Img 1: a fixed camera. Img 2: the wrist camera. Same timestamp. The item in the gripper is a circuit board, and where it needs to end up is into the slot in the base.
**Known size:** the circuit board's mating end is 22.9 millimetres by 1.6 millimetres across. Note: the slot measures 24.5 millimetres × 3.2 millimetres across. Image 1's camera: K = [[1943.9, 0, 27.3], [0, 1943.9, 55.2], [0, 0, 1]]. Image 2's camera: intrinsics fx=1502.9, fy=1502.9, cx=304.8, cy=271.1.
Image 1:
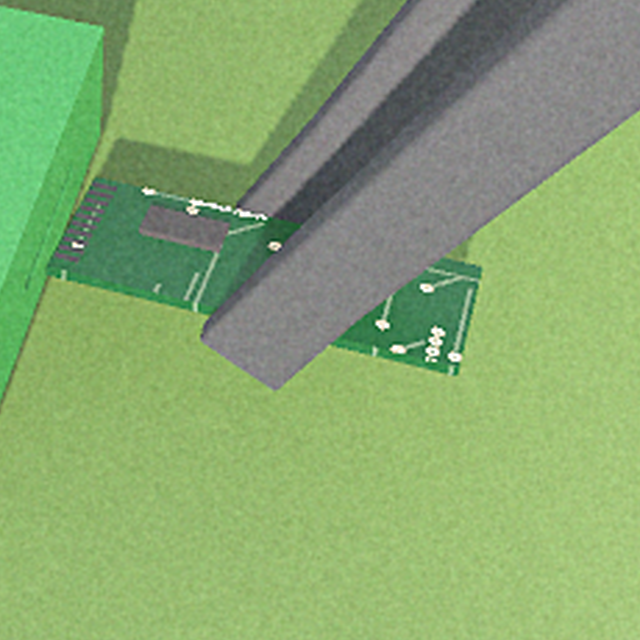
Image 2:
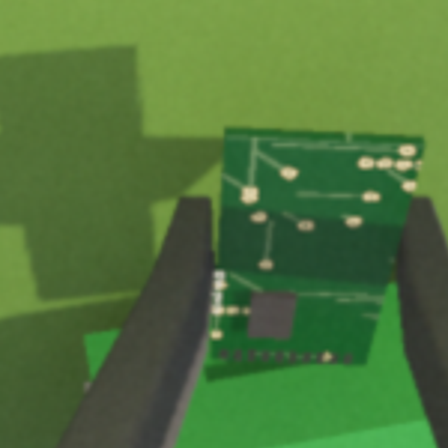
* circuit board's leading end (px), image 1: [70, 224]
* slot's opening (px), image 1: [50, 226]
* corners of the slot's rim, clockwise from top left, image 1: [73, 159], [72, 173], [25, 296], [25, 282]
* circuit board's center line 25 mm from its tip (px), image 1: [239, 264]
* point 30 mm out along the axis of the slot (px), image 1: [253, 272]
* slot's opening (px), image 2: [285, 359]
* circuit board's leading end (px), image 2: [288, 358]
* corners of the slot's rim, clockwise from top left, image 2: [202, 364], [363, 336], [368, 354], [206, 383]
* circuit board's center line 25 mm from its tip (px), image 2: [302, 275]
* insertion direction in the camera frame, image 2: [-0.04, 0.51, 0.86]
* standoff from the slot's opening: 3 mm
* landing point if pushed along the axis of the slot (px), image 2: [287, 368]
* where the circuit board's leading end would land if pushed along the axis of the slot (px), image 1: [50, 219]

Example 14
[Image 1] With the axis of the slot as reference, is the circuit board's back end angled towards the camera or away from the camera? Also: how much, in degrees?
3° towards

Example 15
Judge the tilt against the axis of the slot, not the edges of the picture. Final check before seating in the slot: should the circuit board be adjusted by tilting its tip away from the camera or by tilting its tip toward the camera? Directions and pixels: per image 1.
It should be adjusted by tilting its tip 3° toward the camera.

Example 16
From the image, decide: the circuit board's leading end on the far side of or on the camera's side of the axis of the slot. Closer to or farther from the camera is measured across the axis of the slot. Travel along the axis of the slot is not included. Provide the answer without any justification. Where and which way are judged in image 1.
camera's side

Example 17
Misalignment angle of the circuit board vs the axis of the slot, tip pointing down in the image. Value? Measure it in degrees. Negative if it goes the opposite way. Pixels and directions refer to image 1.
-1

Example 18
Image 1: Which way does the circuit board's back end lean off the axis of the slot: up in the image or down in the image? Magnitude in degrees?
1° down

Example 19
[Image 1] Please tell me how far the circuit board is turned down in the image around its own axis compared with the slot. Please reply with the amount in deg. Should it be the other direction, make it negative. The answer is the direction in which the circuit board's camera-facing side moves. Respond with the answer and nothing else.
-12

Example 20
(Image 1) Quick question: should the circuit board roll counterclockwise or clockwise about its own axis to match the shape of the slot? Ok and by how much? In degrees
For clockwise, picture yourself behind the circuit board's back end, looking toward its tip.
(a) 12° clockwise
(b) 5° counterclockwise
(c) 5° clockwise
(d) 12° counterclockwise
d

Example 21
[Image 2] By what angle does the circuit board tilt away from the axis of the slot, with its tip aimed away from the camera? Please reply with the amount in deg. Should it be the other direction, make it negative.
1

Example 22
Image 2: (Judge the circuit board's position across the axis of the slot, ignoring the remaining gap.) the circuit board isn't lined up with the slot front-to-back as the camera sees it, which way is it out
forward, toward the camera

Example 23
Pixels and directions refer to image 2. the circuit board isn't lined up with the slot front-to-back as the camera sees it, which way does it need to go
back, away from the camera
